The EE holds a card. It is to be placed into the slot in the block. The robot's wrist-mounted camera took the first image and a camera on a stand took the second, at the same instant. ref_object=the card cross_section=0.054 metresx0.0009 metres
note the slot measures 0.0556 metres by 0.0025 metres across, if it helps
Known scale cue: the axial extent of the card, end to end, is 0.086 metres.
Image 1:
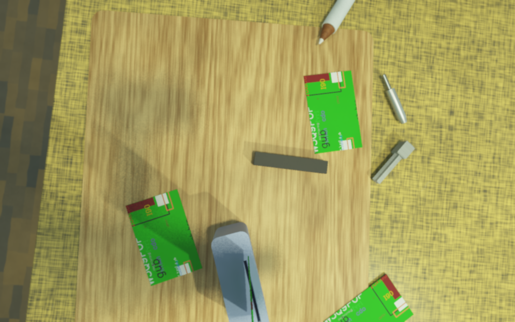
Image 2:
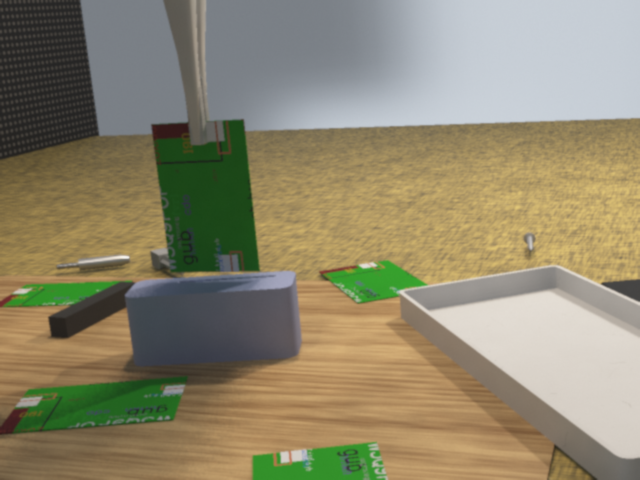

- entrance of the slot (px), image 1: (251, 291)
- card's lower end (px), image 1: (250, 286)
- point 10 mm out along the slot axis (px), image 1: (252, 296)
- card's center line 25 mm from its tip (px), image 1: (251, 301)
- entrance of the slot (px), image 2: (226, 278)
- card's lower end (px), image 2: (214, 271)
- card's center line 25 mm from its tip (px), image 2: (209, 229)
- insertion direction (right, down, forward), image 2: [0.08, 0.97, 0.24]
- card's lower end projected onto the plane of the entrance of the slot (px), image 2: (215, 279)
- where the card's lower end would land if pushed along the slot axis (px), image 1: (249, 284)
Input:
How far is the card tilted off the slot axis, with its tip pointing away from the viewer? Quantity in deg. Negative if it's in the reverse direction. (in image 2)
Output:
1
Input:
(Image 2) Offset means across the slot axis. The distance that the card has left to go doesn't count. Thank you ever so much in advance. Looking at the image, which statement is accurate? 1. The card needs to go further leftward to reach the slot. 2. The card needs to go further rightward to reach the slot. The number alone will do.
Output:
2
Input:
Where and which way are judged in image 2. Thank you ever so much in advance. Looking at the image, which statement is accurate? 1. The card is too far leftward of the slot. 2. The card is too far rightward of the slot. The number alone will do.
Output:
1
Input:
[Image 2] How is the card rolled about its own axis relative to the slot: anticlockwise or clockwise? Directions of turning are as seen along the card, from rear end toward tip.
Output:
clockwise
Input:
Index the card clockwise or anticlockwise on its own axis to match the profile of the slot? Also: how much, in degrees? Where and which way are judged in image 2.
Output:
anticlockwise, 10 deg
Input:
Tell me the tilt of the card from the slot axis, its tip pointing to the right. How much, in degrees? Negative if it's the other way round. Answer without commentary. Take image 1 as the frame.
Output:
1
